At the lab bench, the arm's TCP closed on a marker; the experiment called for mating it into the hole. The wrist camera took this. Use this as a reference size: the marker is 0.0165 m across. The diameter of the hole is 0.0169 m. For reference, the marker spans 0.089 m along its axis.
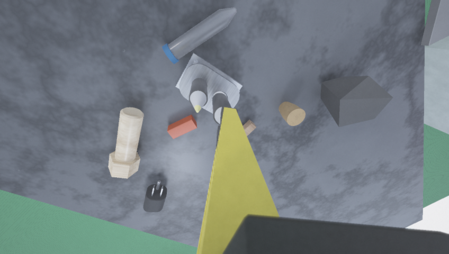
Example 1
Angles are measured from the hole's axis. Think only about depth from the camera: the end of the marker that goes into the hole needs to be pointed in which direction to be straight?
Toward the camera

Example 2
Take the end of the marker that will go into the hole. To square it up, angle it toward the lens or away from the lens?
Toward the lens

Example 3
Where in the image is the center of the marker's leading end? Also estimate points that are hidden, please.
(219,98)

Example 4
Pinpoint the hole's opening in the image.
(220,98)

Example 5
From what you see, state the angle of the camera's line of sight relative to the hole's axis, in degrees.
21°

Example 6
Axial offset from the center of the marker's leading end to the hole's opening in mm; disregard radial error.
Unclear at this size: roughly 0 to 17 mm. A closer look would settle it.

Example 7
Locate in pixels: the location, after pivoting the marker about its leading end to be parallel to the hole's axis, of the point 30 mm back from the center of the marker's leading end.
(222,109)

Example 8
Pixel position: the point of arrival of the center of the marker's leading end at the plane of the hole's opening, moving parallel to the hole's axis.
(219,98)
